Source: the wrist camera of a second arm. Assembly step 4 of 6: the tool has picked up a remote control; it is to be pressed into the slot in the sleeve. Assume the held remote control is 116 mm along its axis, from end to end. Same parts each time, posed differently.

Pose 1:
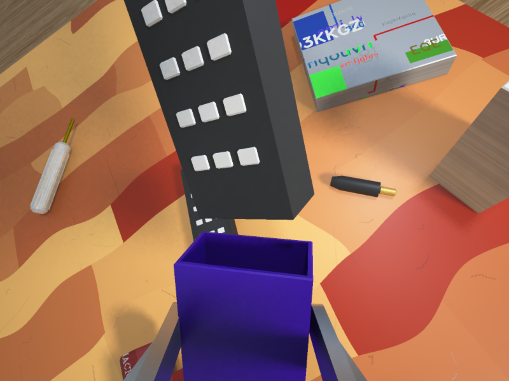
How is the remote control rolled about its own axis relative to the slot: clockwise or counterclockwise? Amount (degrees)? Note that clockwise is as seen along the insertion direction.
clockwise, 20 degrees

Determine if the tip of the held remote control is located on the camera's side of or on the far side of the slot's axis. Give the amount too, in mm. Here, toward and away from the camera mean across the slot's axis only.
far side, 3.4 mm

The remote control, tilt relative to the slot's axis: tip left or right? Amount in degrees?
right, 15 degrees

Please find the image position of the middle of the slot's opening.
(248, 251)

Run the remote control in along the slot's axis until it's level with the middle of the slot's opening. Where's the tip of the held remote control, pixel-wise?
(255, 245)

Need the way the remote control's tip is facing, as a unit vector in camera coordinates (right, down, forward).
[0.25, 0.92, 0.30]

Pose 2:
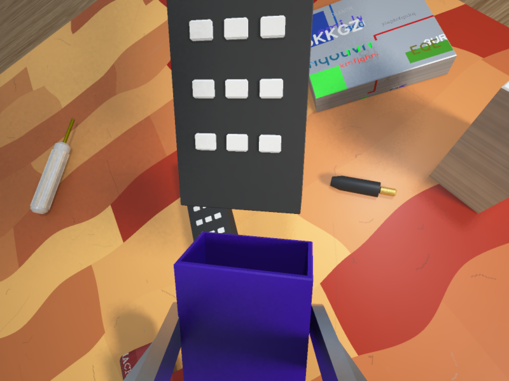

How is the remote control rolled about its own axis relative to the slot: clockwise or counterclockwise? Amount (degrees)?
0 degrees

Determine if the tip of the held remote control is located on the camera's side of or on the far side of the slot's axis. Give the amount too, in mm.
far side, 0.8 mm

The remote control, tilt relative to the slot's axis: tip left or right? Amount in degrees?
0 degrees

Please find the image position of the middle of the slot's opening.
(248, 251)

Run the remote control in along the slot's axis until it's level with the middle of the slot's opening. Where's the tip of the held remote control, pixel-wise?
(245, 249)

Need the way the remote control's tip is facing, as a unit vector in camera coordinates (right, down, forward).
[-0.01, 0.96, 0.28]

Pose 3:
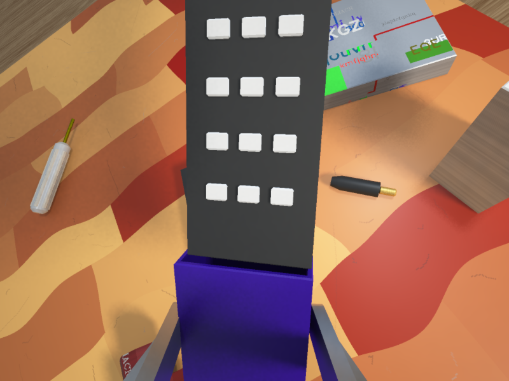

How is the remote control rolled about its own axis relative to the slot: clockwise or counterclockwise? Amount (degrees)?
0 degrees

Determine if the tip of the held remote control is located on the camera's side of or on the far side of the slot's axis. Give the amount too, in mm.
camera's side, 5.2 mm

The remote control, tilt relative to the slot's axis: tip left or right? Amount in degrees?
left, 2 degrees

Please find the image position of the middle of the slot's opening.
(248, 251)

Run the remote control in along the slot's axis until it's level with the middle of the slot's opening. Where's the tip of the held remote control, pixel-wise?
(252, 260)

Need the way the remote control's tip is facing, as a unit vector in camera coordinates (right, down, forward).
[-0.03, 0.98, 0.17]

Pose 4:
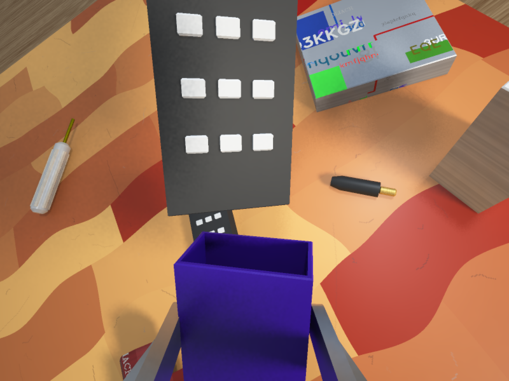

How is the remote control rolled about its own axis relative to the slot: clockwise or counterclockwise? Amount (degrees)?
counterclockwise, 27 degrees

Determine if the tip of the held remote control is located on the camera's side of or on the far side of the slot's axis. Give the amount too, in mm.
far side, 0.8 mm

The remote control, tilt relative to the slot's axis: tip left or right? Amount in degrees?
0 degrees

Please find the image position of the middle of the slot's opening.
(248, 251)

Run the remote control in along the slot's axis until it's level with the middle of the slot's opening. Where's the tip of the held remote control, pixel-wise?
(228, 250)

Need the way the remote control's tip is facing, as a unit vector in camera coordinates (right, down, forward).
[0.00, 0.96, 0.29]

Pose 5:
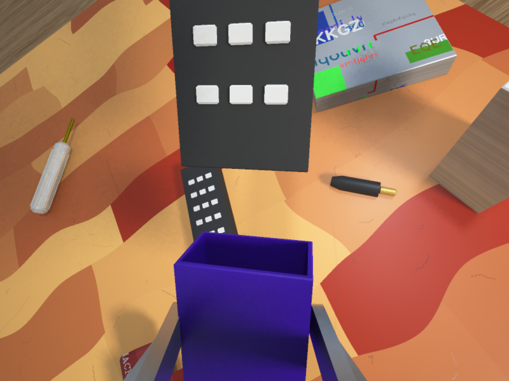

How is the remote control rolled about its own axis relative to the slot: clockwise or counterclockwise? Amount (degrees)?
0 degrees

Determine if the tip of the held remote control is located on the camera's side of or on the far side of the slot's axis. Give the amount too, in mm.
0.0 mm

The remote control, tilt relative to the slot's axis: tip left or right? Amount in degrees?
0 degrees

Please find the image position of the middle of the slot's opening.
(248, 251)

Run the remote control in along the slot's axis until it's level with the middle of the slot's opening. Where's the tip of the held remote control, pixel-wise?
(248, 251)

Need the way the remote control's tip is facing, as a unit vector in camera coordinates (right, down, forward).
[-0.01, 0.96, 0.29]
